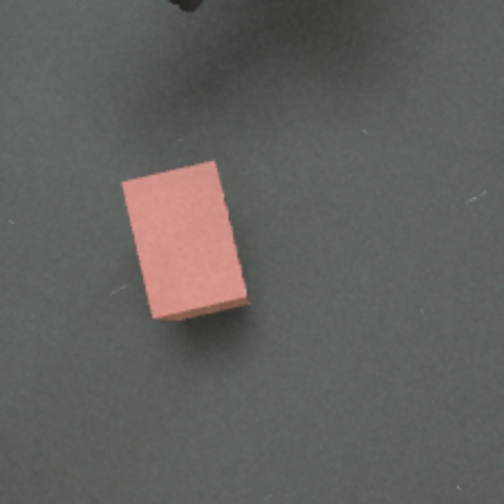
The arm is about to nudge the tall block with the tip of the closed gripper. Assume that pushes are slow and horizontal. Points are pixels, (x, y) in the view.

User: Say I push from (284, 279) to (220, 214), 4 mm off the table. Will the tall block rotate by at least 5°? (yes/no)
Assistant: yes
